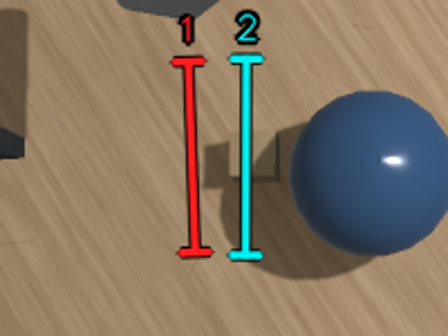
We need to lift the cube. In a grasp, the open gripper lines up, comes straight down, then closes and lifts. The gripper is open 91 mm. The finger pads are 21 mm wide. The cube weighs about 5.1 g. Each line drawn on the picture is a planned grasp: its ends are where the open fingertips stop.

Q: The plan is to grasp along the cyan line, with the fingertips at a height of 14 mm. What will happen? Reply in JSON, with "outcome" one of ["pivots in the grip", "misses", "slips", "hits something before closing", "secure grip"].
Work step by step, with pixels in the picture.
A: Open fingertips: (246, 58) and (245, 255)
Way in: clear.
The fingers overlap it by 6 mm from their tips.
Width at the pads: 20 mm
Once gripped, the pads press on it head-on.
Weight: about 5.1 g
Center of mass: (255, 157), 3 mm horizontally from the middle of where it's gripped
The pads can hold that.
Answer: {"outcome": "secure grip"}
